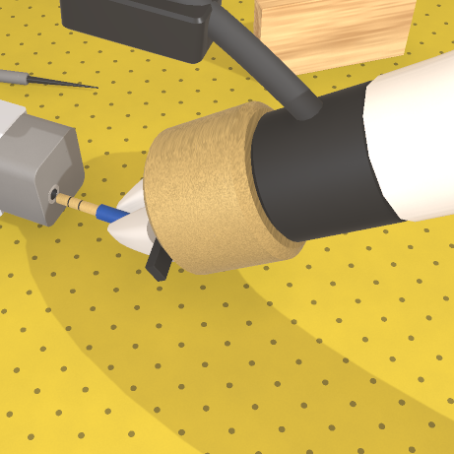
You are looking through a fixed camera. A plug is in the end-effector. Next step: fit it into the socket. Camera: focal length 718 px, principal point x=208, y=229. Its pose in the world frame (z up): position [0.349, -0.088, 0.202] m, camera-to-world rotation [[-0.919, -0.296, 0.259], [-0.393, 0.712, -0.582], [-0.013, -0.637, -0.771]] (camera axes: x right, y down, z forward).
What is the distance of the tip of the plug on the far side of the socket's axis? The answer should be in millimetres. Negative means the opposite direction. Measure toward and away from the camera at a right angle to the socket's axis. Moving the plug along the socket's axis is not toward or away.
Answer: 6
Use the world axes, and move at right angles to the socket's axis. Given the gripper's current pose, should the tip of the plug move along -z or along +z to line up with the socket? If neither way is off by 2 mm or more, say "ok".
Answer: +z
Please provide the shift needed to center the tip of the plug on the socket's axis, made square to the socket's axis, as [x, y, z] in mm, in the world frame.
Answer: [0.0, 2.3, 5.4]
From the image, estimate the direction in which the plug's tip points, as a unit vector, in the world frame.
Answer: [1.00, -0.04, -0.06]
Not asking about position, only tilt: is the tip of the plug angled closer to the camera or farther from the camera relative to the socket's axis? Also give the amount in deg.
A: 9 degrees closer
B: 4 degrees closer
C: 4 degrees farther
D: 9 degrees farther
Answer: C
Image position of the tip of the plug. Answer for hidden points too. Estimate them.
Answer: x=57, y=197
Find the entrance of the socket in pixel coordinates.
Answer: x=53, y=194
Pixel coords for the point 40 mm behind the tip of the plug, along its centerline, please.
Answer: x=114, y=216
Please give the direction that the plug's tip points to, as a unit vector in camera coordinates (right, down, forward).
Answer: [-0.90, -0.29, 0.33]
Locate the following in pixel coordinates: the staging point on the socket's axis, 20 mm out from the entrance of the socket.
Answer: x=83, y=203
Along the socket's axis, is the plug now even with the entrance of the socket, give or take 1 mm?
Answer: yes
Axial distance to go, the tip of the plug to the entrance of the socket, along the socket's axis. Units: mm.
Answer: 0 mm
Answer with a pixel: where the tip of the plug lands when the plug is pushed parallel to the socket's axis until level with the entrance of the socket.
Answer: x=57, y=197
